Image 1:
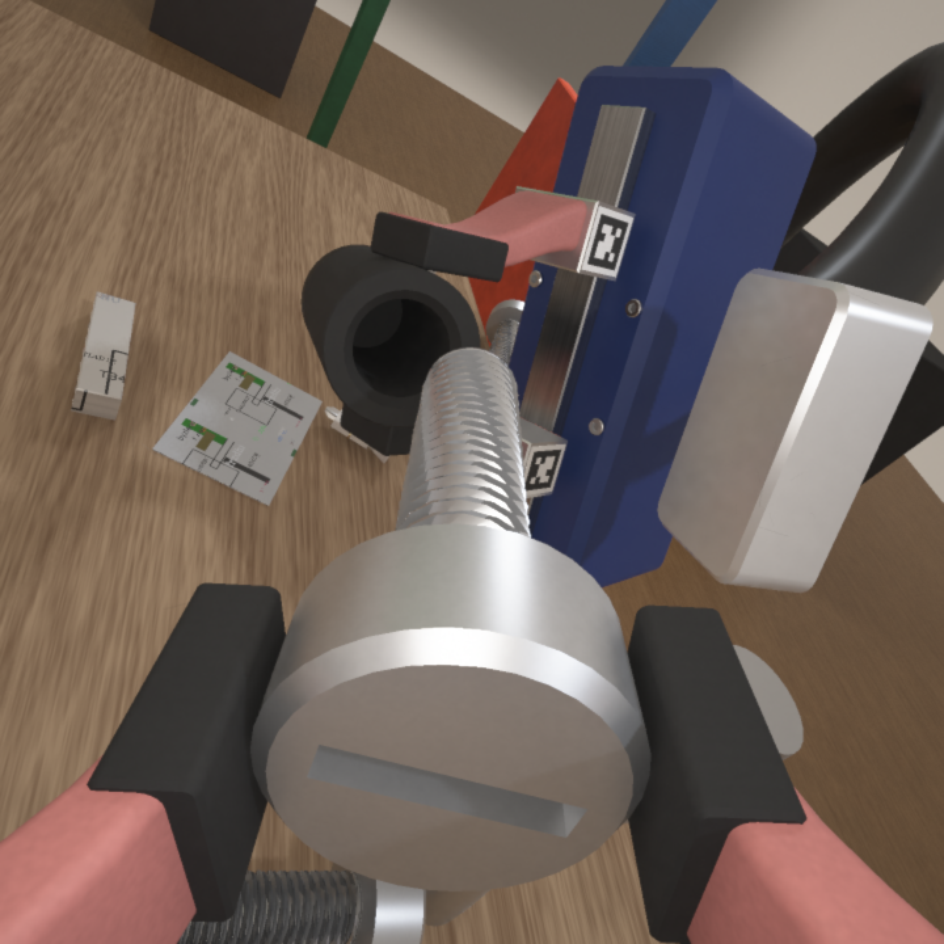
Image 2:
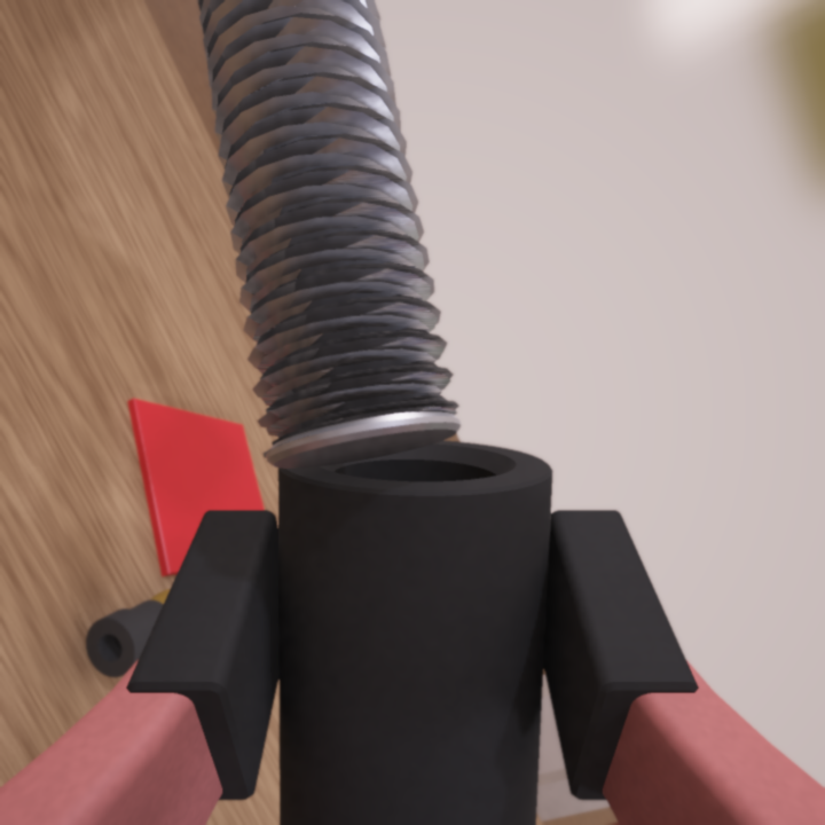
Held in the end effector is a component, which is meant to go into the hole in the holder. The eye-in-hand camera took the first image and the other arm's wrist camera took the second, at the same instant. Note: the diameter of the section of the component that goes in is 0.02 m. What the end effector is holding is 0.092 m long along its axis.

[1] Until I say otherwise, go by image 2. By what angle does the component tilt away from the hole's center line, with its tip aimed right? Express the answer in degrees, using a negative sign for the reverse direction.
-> 11
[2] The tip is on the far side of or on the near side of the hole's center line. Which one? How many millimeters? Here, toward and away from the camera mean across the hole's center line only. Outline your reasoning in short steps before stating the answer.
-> Image 2: tip at x=366, y=450, hole at x=415, y=459
Image 1: tip at x=470, y=389, hole at x=404, y=351
Let g be the gap along the axis, d the offset away from image 2's camera, and s the offset to the right in image 2
s ≈ -5.4 mm
In image 2 it looks 0.8 mm out along the axis: 0.98 g + 0.19 d + 0.01 s = 0.8
In image 1 it looks 15.2 mm out along the axis: 0.29 g - 0.76 d - 0.58 s = 15.2
Solving: g = 3.7 mm, d = -14.5 mm
Final answer: near side, 14.5 mm
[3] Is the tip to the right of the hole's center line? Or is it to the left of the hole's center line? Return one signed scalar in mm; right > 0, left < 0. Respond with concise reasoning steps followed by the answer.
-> Tip at x=366, y=450, hole at x=415, y=459
Gap along the axis ≈ 3.6 mm
Pushed straight in, it lands at x=366, y=486
Its miss has a component of 48.1 px left
Scale that way ≈ 8.96 px/mm
Offset = 48.1 / 8.96 = 5.4 mm
Final answer: -5.4
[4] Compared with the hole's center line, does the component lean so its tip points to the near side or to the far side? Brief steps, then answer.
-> If it were straight, the component would be seen about 80° from end-on
It's seen about 97° from end-on
Its tail end leans 97 - 80 = 17° to the far side, so its tip points to the near side
Final answer: near side
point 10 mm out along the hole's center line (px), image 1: x=414, y=362
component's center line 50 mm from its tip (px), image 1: x=463, y=527
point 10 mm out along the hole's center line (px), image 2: x=417, y=378
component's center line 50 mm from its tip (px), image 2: x=289, y=14
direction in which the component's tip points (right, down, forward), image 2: [0.19, 0.97, -0.16]
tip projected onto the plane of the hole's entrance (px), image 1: x=465, y=385
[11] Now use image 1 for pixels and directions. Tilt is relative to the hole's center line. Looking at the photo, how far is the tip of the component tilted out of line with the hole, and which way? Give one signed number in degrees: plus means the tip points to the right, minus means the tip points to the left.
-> 18°
